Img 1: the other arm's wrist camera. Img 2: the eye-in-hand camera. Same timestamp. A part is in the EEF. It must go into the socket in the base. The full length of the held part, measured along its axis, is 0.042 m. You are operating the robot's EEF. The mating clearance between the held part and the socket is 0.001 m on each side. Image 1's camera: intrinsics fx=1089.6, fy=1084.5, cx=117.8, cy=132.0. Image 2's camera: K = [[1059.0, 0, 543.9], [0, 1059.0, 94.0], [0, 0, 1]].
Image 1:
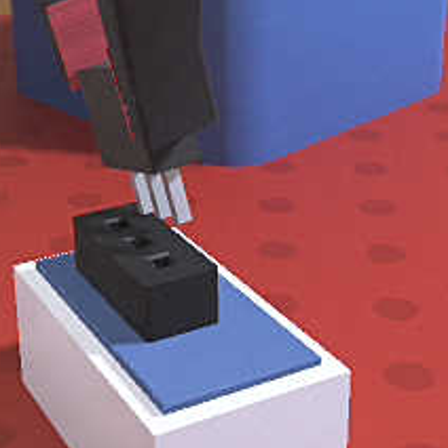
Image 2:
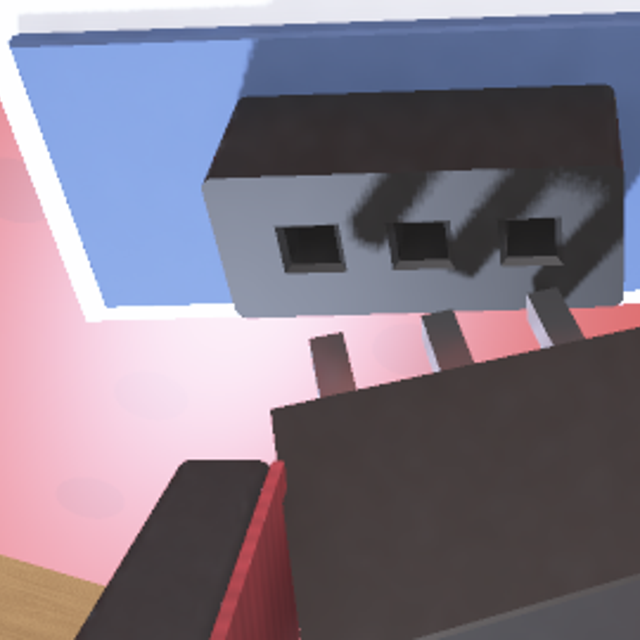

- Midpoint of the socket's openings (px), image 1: (141, 240)
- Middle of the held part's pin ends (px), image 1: (164, 216)
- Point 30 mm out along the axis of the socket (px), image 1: (138, 131)
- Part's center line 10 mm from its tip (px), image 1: (154, 179)
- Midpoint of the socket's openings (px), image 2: (420, 245)
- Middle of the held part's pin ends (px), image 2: (437, 325)
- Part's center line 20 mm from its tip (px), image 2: (485, 455)
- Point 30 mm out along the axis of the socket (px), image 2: (389, 482)
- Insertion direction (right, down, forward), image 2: [-0.01, -0.55, 0.83]
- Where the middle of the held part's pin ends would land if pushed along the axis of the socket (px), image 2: (440, 295)
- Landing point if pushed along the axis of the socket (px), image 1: (165, 232)

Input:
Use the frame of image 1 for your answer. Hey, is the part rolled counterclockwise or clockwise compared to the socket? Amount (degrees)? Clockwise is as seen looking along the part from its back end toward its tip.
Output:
Clockwise, 3 degrees

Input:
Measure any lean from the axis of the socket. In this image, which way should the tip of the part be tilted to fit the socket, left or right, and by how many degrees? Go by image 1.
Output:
Left, 14 degrees

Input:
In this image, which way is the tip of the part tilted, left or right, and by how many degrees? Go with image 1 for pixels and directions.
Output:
Right, 14 degrees

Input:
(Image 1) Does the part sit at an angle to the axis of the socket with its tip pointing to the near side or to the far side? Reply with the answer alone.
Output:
Near side

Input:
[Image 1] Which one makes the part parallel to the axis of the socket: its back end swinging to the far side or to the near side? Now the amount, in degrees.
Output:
Near side, 14 degrees

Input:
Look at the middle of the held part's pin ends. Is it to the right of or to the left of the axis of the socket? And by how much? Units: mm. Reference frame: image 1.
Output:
Right, 6 mm

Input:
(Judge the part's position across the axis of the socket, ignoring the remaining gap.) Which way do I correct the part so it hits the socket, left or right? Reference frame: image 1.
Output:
left

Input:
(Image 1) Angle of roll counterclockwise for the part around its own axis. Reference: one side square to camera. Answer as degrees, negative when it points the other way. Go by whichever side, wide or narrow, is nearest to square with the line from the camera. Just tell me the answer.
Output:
+20

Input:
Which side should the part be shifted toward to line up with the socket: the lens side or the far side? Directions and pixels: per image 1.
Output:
the lens side

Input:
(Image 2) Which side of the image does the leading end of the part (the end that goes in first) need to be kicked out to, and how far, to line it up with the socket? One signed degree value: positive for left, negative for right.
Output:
-16°

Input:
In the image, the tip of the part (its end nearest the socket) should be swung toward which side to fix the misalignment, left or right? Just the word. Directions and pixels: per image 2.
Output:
right
